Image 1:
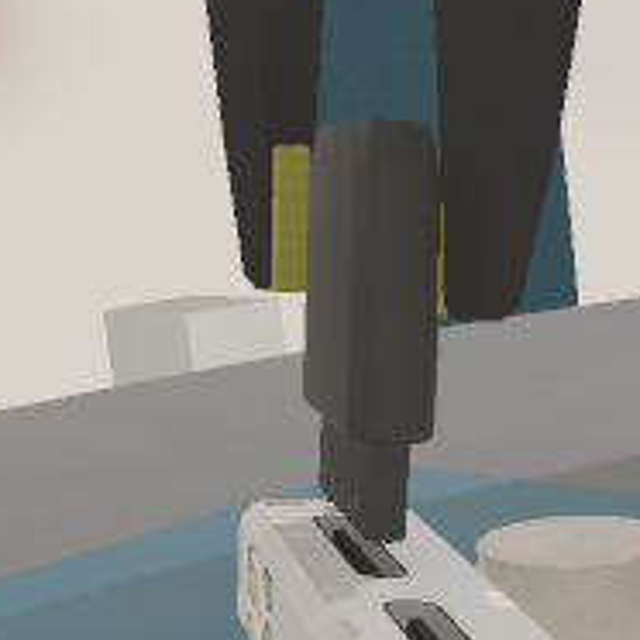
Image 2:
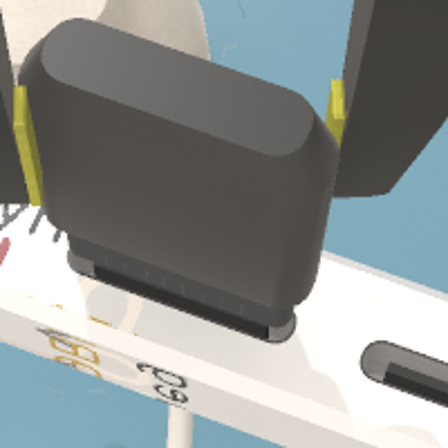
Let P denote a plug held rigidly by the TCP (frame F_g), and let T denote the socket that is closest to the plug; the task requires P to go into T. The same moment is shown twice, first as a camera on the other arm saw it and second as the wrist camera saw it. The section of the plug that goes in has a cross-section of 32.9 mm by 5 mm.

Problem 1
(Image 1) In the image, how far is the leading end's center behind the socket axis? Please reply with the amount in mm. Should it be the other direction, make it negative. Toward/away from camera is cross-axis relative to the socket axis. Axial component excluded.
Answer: 0.0
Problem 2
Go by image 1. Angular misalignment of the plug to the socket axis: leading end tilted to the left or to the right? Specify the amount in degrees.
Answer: 0 deg
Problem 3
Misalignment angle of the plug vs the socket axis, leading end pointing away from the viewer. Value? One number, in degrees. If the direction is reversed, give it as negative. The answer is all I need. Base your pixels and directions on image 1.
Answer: 1
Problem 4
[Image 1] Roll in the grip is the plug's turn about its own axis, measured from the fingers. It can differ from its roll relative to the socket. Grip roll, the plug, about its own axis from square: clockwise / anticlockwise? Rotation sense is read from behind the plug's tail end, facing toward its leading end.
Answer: Clockwise
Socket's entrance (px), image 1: x=357, y=543
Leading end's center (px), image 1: x=358, y=511
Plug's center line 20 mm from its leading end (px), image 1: x=365, y=347
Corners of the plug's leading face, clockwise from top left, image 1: x=316, y=485, x=353, y=486, x=408, y=543, x=365, y=542
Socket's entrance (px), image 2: x=180, y=288
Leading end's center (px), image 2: x=180, y=276
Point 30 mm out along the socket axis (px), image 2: x=175, y=181
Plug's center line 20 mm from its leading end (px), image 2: x=178, y=205
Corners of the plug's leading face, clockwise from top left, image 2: x=79, y=221, x=297, y=301, x=284, y=332, x=65, y=252
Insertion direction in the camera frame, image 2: [0.03, 0.25, 0.97]
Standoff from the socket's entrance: 4.0 mm
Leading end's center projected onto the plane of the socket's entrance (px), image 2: x=180, y=288
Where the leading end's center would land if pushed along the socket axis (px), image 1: x=357, y=543
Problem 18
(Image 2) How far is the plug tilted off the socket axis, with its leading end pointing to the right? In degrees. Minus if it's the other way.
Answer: -1
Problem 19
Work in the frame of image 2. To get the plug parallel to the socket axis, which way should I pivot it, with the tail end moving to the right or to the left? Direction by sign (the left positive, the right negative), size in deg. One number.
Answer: 1
